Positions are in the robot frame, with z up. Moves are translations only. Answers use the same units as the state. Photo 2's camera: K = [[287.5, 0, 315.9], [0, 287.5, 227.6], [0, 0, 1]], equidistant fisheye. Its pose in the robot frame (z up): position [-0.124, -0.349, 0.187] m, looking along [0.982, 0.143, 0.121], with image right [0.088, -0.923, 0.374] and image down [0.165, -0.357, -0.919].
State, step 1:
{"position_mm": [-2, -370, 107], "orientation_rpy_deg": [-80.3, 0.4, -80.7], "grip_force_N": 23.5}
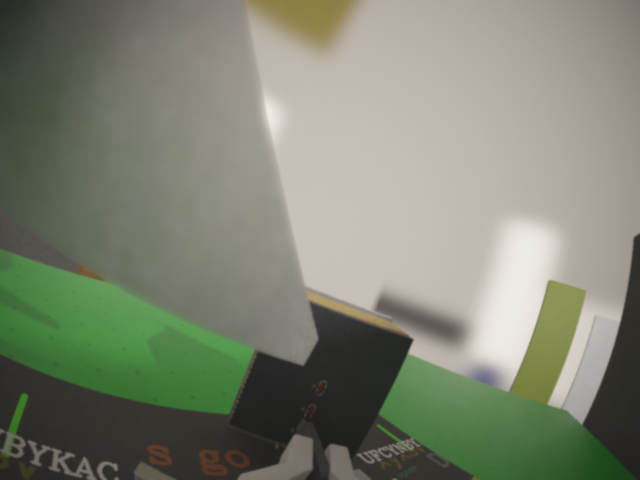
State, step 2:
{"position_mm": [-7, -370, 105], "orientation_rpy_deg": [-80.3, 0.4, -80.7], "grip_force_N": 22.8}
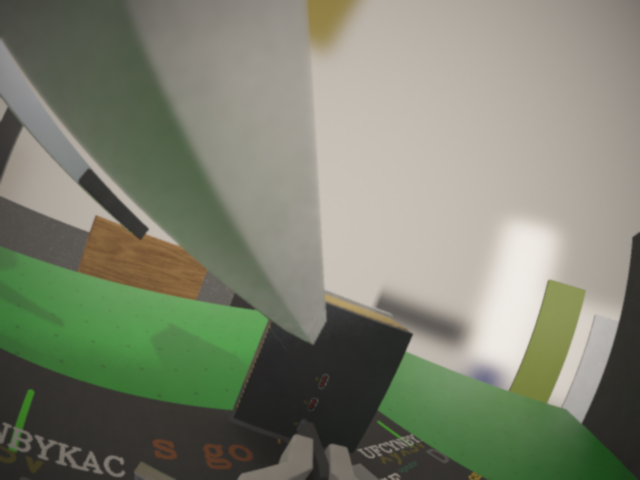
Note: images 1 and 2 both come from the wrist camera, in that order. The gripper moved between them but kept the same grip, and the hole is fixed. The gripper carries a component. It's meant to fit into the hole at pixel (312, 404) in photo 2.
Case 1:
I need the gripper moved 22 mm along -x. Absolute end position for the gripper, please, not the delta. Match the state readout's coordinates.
[-29, -370, 105]

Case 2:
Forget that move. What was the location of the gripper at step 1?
[-2, -370, 107]

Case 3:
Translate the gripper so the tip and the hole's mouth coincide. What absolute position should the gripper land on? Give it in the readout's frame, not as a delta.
[6, -372, 114]
